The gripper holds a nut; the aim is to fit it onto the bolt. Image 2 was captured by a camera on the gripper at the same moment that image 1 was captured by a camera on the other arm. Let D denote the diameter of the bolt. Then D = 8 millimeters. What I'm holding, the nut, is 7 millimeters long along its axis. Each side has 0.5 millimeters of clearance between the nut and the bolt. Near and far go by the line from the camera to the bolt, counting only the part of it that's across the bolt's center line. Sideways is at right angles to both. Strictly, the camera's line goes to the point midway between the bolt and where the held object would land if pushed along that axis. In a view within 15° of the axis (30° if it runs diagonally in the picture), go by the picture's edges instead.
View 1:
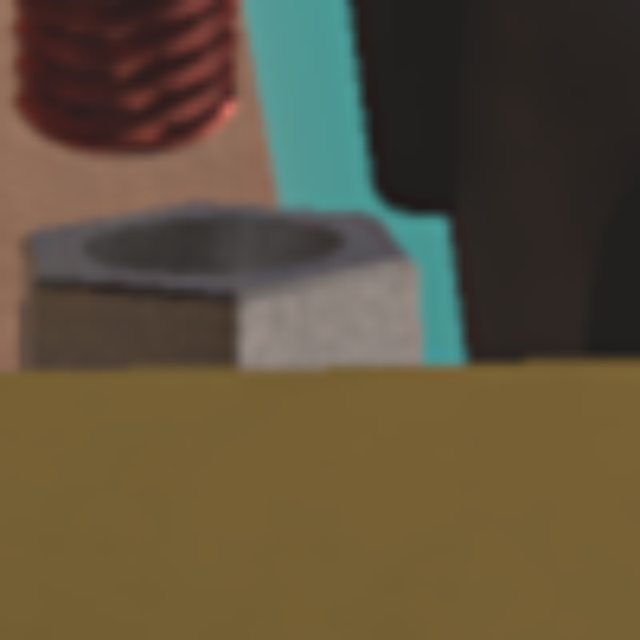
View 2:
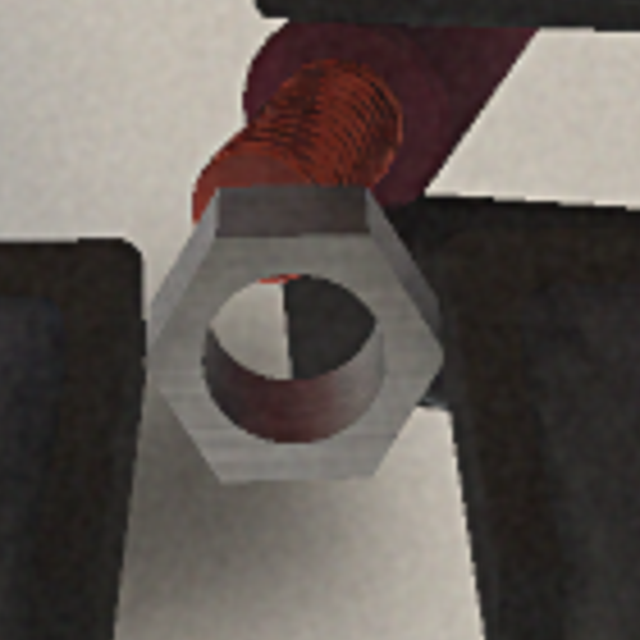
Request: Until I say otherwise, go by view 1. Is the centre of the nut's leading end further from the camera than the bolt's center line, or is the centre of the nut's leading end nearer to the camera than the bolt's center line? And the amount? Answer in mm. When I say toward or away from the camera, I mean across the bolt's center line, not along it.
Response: 2.9 mm nearer
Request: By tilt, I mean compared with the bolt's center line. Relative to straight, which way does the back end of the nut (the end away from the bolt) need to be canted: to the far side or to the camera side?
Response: Far side
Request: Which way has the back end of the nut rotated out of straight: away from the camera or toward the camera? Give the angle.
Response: Toward the camera, 19°
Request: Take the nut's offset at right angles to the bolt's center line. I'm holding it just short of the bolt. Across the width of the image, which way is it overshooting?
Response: To the right.
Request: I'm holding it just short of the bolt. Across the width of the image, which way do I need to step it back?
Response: To the left.
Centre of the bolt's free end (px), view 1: (126, 103)
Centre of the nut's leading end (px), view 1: (214, 243)
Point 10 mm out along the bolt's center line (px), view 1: (129, 368)
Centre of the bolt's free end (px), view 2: (257, 217)
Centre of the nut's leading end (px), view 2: (293, 300)
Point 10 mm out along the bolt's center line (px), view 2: (188, 297)
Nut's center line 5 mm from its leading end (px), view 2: (294, 343)
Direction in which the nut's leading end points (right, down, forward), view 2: [-0.03, -0.23, 0.97]
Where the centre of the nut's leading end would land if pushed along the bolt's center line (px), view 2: (315, 271)
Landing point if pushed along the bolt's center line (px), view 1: (213, 146)
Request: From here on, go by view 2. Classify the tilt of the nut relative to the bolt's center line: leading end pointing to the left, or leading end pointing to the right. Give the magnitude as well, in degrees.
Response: 15° left
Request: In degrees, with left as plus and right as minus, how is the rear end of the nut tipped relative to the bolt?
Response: -15°
